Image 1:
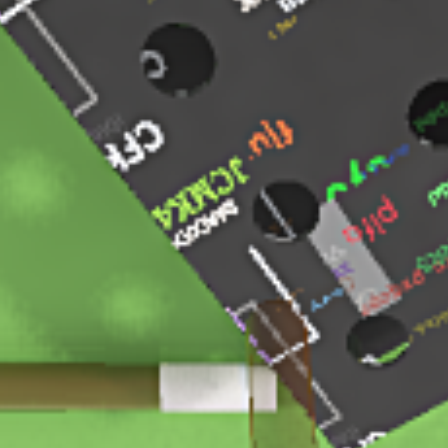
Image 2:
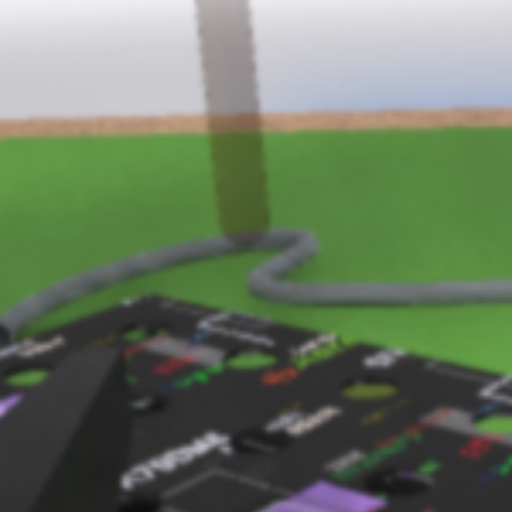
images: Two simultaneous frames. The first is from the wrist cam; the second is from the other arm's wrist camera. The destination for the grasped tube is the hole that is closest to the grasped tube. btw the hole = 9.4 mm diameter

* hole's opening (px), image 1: (286,212)
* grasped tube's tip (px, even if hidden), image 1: (275,313)
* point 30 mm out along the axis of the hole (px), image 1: (293,339)
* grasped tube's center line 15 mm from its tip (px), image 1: (279,384)
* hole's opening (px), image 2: (250,356)
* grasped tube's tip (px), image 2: (247,245)
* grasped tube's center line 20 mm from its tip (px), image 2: (234,118)
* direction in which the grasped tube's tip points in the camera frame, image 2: [0.05, 0.91, 0.42]
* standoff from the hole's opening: 17.0 mm
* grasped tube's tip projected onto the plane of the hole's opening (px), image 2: (255,346)
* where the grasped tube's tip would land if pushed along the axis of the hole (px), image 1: (272,244)
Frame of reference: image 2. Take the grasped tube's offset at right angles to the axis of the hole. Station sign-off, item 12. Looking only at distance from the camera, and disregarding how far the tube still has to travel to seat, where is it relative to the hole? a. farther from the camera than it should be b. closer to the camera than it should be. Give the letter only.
a
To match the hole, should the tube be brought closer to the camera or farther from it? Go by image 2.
Closer
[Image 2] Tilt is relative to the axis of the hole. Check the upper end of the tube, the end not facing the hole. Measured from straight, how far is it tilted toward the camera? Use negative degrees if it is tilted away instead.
-1.6°
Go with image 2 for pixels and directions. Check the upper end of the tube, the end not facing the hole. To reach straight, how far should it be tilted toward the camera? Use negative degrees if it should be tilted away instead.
1.6°
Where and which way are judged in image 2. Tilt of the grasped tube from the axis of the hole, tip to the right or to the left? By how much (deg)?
1.0° right
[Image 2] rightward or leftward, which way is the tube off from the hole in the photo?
rightward
